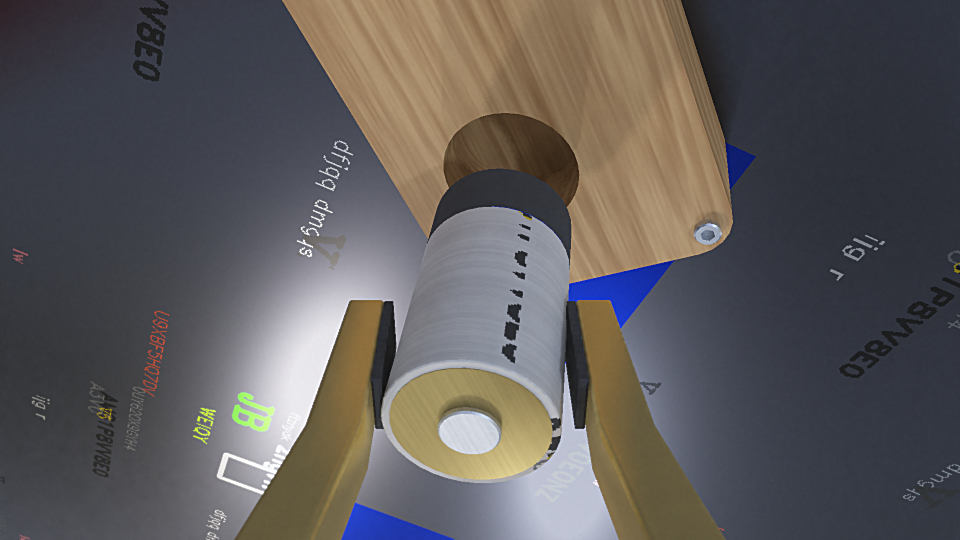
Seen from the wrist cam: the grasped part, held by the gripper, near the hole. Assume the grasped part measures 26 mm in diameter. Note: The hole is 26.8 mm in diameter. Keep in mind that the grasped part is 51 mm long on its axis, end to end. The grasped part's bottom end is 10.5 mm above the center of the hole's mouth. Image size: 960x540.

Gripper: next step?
Tilt the grasped part's tail end 2 deg left and 4 deg away from the camera, pivoting on its tip. Shift the grasped part 1 mm left and 5 mm towards the camera. Then guide it straight in.

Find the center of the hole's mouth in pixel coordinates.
x=510, y=173

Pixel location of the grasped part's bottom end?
x=502, y=226

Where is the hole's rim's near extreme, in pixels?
x=524, y=115

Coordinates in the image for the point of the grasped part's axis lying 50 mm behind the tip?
x=470, y=427

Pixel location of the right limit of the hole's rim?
x=576, y=189

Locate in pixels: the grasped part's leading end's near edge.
x=516, y=169

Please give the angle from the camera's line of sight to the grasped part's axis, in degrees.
35 deg

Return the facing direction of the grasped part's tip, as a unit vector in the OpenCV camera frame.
[0.12, -0.61, 0.78]

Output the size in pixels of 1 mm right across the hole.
5.1

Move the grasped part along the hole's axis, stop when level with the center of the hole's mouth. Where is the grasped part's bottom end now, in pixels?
x=510, y=194
